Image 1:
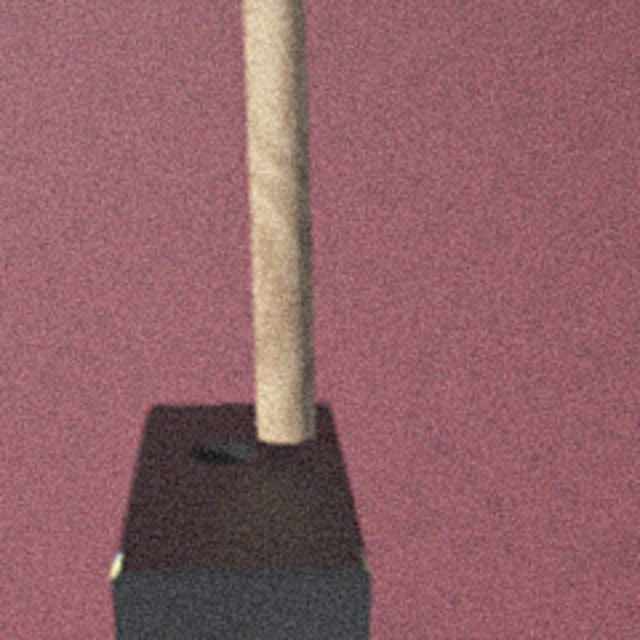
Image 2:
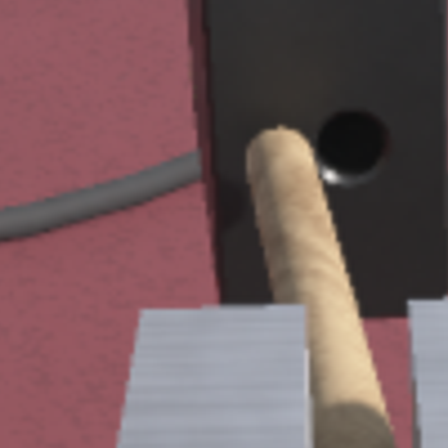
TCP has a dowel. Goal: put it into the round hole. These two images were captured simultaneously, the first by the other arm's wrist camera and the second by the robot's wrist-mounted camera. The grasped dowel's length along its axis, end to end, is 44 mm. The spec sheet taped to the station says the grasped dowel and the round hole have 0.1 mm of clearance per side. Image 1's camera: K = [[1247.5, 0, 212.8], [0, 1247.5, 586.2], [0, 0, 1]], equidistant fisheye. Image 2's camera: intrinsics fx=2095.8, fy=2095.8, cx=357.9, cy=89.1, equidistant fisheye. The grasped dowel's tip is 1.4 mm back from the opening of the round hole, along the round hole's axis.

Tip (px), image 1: [286, 434]
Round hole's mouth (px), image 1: [222, 452]
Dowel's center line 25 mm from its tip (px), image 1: [277, 84]
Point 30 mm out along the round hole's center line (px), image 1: [212, 32]
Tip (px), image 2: [278, 159]
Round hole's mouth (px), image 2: [351, 147]
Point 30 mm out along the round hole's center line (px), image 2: [420, 365]
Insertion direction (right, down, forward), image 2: [-0.12, -0.33, 0.94]
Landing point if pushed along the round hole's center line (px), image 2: [277, 151]
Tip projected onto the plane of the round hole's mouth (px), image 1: [286, 451]

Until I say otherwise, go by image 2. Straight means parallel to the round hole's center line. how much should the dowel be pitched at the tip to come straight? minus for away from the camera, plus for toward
-2°

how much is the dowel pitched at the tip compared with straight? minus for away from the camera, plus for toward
+2°
